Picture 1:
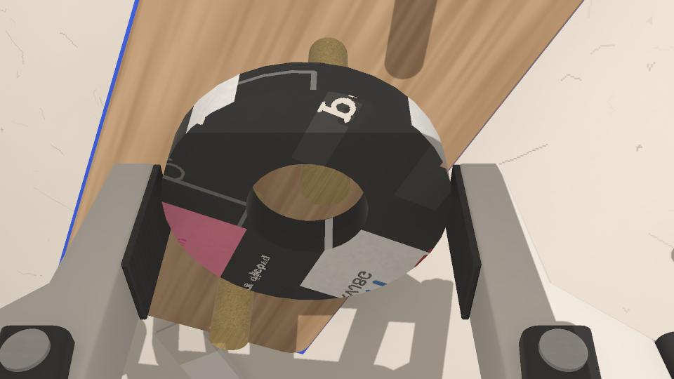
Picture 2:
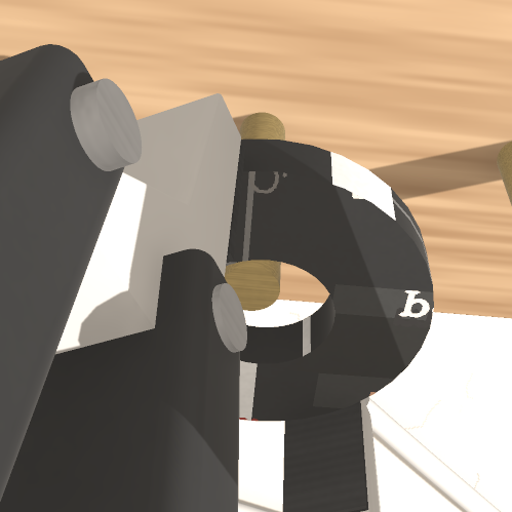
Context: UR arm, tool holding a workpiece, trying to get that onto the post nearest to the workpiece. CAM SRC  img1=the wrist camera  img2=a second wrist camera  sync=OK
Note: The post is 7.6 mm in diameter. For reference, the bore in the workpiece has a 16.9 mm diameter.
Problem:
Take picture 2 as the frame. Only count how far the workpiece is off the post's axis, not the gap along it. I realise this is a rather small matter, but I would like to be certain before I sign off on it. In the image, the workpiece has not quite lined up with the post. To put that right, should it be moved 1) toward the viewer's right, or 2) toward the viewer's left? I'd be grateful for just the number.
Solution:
2
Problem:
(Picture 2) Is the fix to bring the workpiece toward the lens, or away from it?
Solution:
Away from the lens, 3.3 mm.
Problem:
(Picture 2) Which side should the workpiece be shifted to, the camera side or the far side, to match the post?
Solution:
The far side, 3.3 mm.
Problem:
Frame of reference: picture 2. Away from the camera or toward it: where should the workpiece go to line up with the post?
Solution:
Away from it
